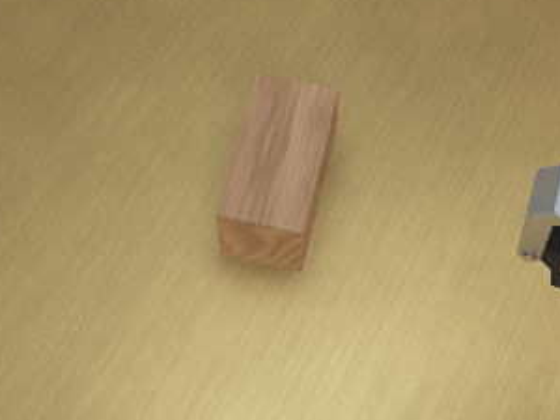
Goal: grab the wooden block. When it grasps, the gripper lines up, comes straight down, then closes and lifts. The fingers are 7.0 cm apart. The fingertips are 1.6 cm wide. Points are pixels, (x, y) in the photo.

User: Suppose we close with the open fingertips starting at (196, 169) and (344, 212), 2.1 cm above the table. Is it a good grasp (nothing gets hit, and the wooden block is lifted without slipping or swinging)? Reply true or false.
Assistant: true
